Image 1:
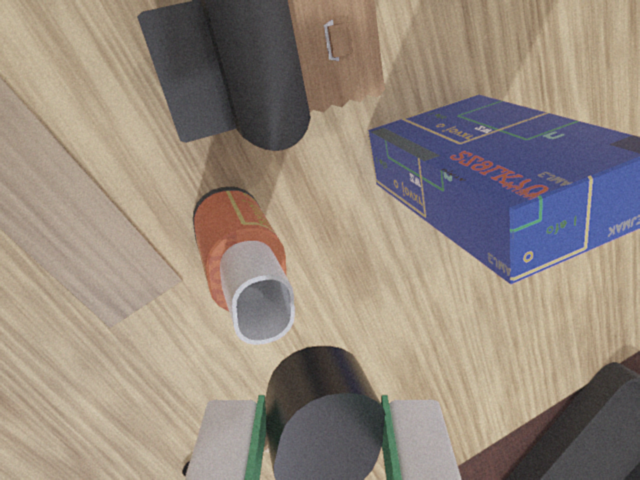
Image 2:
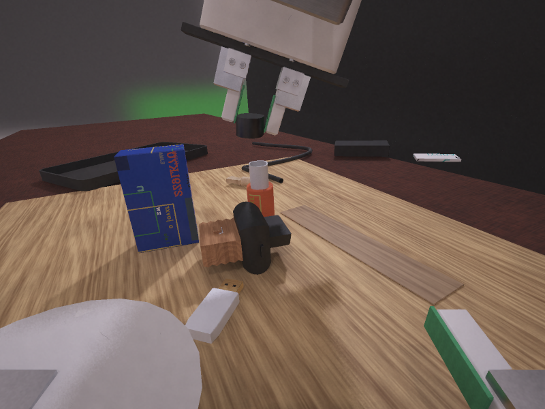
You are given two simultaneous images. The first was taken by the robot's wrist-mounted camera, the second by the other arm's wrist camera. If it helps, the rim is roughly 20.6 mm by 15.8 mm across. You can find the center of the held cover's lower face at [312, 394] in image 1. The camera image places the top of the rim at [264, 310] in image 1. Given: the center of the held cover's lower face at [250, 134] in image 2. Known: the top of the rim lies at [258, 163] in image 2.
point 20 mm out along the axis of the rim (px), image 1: [285, 361]
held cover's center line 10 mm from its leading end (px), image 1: [324, 427]
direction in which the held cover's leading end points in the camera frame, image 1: [-0.26, -0.37, 0.90]
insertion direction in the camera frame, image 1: [-0.34, -0.41, 0.85]
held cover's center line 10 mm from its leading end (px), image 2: [250, 122]
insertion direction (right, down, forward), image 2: [0.05, 0.92, 0.38]
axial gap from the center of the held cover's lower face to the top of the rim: 22.7 mm
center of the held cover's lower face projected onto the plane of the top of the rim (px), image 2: [252, 161]
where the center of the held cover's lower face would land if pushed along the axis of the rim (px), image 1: [285, 334]
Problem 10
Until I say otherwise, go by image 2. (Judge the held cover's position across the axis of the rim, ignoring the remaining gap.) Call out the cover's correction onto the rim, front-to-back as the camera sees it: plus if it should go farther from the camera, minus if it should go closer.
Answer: -8.9 mm
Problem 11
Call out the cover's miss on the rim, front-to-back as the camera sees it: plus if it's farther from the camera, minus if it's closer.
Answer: +8.9 mm
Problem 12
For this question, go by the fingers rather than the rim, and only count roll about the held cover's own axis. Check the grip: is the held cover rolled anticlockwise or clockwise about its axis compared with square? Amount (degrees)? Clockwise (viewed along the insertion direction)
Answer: 13 deg clockwise
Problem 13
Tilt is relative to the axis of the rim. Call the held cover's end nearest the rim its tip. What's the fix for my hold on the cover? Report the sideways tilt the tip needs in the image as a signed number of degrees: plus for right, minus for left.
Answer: 5°
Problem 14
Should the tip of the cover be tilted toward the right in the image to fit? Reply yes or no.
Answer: yes
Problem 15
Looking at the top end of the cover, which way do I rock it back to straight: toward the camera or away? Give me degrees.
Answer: Away from the camera, 4°
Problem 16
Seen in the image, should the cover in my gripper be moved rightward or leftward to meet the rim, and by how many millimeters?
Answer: Rightward, 5.0 mm
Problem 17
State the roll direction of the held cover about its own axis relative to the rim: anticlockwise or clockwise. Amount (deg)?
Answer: 14 deg clockwise
